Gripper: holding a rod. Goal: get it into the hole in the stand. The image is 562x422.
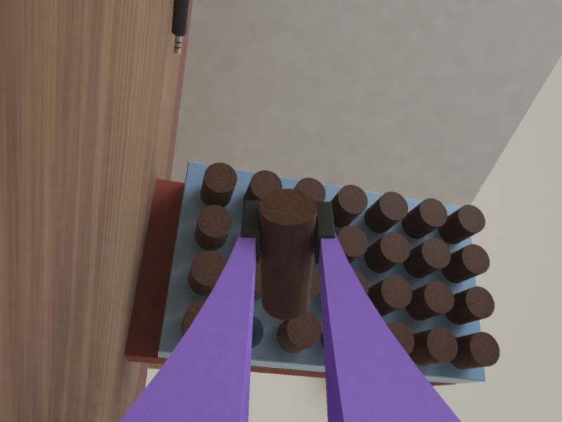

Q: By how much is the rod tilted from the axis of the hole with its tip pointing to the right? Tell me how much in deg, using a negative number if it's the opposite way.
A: 11
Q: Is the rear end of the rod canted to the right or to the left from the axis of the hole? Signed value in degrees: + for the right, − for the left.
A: -11
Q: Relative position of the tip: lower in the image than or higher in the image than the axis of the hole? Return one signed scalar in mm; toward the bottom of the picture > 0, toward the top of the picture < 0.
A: 0.3
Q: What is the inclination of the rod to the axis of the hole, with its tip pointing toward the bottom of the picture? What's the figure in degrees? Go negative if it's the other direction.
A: 28
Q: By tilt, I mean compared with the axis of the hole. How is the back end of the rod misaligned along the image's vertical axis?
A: Tilted up
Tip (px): (285, 300)
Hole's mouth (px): (246, 331)
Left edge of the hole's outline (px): (229, 330)
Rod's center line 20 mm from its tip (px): (286, 265)
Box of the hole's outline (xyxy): [229, 313, 263, 349]
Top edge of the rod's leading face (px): (285, 282)
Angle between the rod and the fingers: 90°
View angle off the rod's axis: 39°
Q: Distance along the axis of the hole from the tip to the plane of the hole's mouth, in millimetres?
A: Unclear when looking along the axis: about 71 to 100 mm. A side view would settle it.
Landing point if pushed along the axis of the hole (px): (247, 331)
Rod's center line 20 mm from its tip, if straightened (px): (298, 289)
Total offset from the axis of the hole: 0.4 mm
